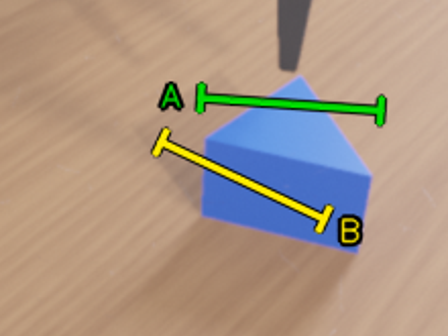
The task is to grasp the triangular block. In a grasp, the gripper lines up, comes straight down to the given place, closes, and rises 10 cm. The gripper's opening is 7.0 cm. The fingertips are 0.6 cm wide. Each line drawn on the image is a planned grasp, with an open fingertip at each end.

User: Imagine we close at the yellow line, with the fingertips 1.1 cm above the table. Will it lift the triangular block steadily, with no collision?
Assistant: No.
